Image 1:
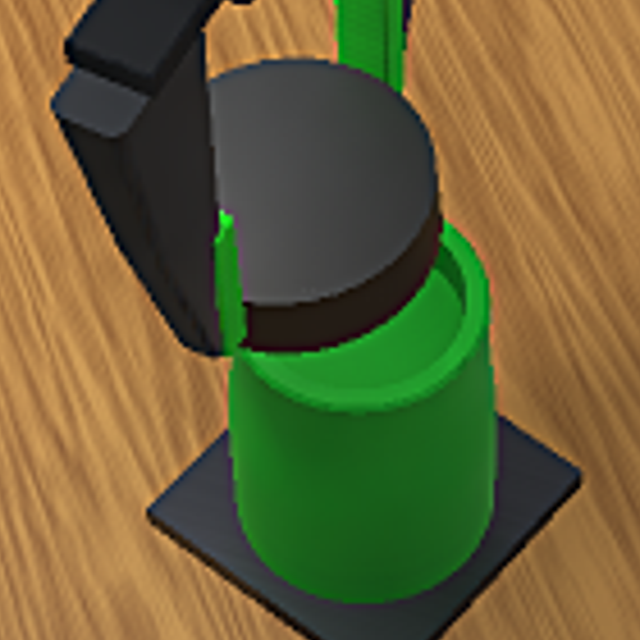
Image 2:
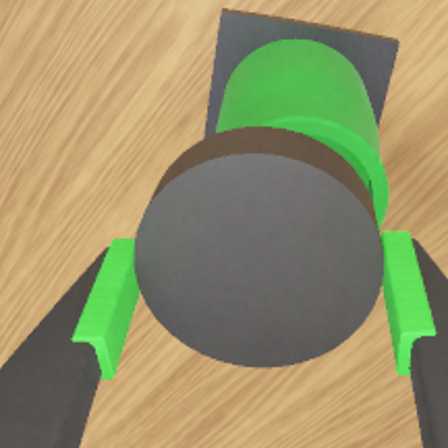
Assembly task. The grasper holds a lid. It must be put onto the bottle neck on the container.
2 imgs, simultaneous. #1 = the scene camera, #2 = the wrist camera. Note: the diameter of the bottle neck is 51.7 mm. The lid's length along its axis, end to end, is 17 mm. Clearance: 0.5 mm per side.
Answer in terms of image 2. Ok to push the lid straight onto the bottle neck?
No. Swing the lid's back end 3 deg away from the viewer, pivoting on its leading end. Move the lid 9.7 mm to the right and 7.5 mm away from the viewer. Then guide it straight on.
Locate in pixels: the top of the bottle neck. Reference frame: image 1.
(358,298)
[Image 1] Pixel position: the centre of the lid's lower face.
(294,230)
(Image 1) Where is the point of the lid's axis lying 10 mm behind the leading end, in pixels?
(289,199)
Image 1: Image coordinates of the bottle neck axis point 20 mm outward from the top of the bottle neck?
(356,239)
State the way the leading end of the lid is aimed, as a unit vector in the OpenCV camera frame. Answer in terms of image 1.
[0.07, 0.54, 0.84]
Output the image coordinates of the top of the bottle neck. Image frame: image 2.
(299,201)
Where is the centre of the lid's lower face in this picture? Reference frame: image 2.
(262,234)
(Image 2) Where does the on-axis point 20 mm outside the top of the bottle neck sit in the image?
(300,239)
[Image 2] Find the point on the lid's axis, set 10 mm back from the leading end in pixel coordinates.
(259,255)
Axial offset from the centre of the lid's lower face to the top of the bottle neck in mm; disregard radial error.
29.8 mm
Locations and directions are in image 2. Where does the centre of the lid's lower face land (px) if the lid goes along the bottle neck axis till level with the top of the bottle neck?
(265,178)
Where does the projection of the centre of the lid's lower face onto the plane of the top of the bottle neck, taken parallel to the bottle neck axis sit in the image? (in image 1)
(300,318)
